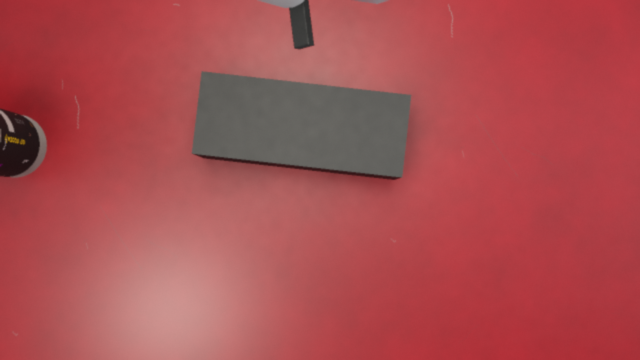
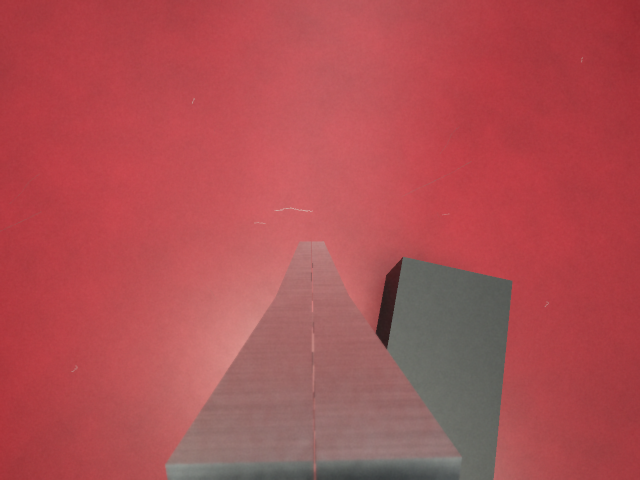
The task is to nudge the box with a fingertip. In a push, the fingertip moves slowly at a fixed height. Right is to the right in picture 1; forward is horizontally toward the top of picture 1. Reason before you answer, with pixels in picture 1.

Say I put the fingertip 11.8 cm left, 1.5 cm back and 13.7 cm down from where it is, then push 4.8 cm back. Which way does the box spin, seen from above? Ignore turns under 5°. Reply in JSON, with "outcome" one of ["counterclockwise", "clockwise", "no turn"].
Center of mass: (302, 128)
Path: (229, 60) to (229, 117)
Looking along the push, its line passes 6.2 cm right of the center of mass.
Pushing on the right turns it counterclockwise.
Answer: {"outcome": "counterclockwise"}
